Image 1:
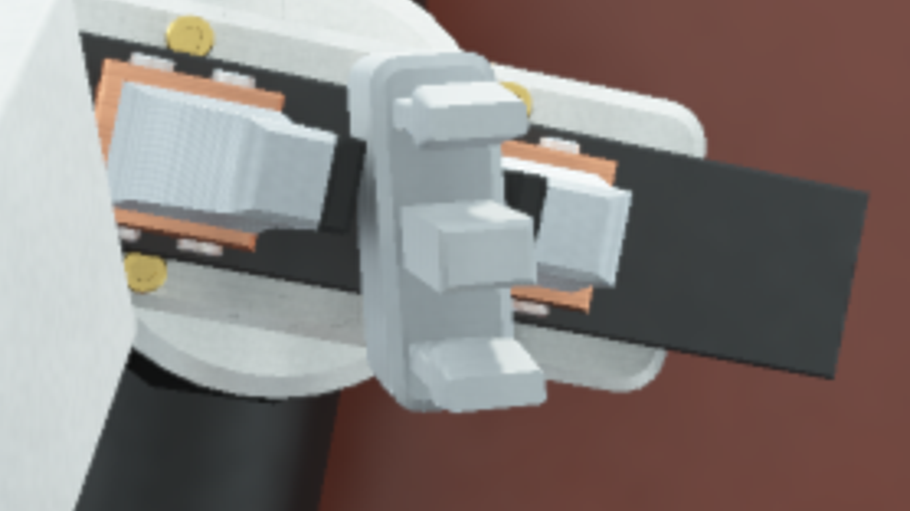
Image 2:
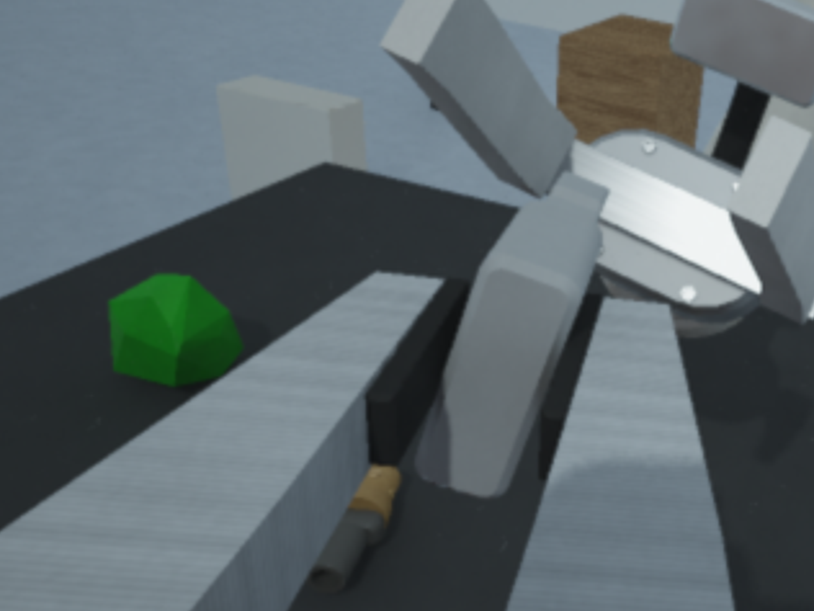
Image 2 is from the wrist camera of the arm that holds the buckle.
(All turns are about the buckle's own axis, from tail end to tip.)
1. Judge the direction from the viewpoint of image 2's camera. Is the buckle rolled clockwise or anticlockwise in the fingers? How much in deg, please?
16 deg clockwise
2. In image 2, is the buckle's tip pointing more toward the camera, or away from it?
Away
